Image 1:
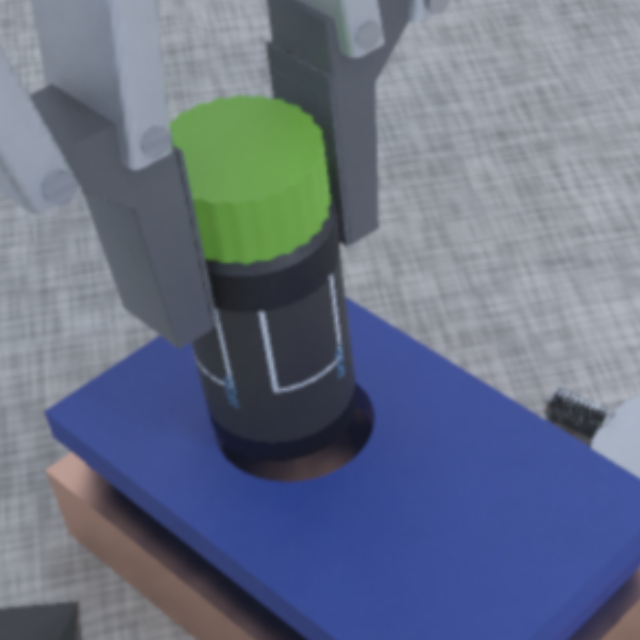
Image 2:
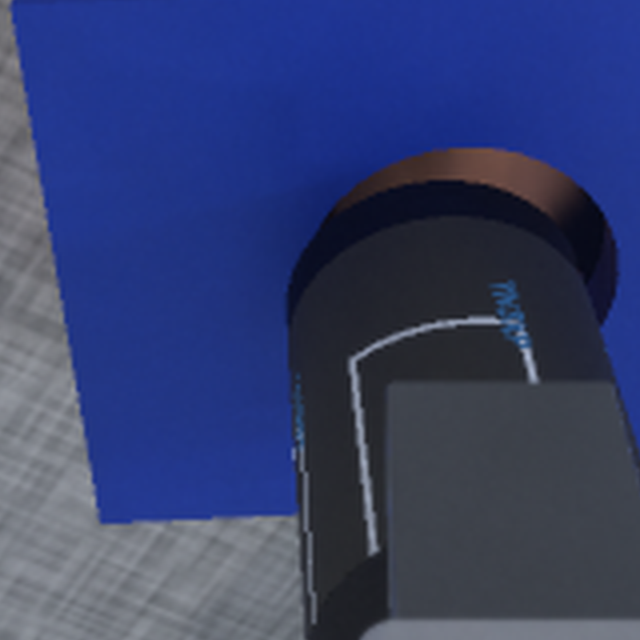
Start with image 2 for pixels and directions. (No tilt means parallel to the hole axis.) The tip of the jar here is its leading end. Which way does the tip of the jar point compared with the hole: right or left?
Left
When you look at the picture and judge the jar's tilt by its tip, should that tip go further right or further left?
The tip should go further right.
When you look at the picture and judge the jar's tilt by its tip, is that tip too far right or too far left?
The tip is too far left.
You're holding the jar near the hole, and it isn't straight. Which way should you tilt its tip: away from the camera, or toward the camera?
away
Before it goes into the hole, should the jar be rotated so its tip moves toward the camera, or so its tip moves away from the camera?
It should be rotated so its tip moves away from the camera.
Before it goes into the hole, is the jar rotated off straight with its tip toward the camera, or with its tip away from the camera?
It's rotated with its tip toward the camera.
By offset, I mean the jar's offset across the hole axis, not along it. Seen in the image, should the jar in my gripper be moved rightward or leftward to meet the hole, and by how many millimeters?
Rightward, 3 mm
